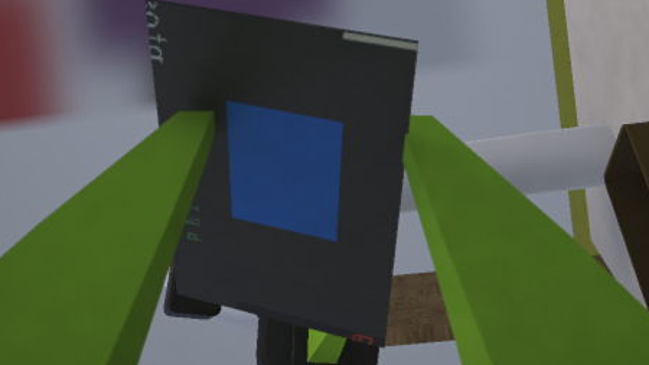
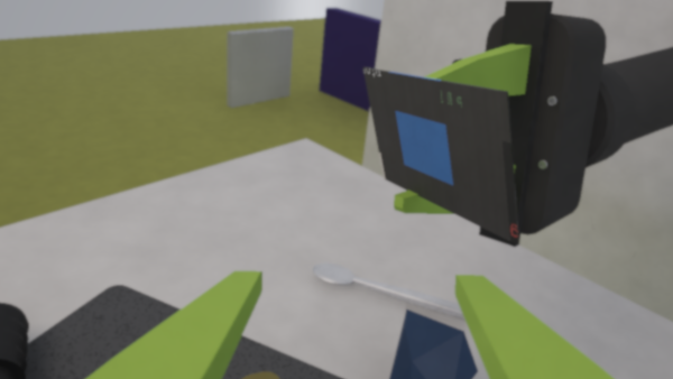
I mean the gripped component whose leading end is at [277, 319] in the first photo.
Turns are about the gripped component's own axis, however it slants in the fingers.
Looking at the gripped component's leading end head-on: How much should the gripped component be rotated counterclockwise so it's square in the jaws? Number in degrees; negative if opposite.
-15
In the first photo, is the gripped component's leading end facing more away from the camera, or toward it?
Away
